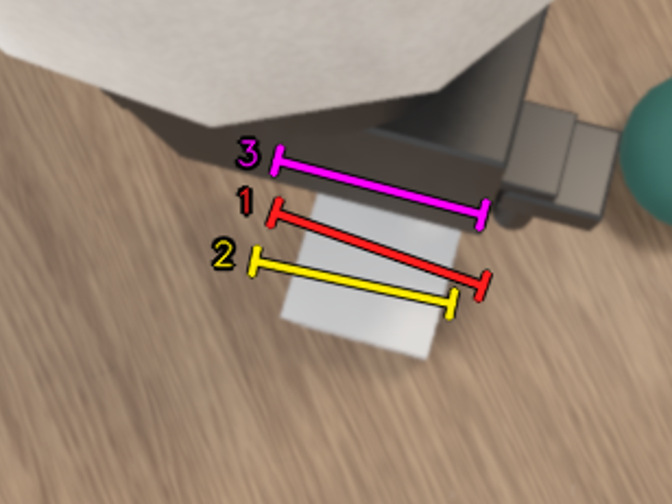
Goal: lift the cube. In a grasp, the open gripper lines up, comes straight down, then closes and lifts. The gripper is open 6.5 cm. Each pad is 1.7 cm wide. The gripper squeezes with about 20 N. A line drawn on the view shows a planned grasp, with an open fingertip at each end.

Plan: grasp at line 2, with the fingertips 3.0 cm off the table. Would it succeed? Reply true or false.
true
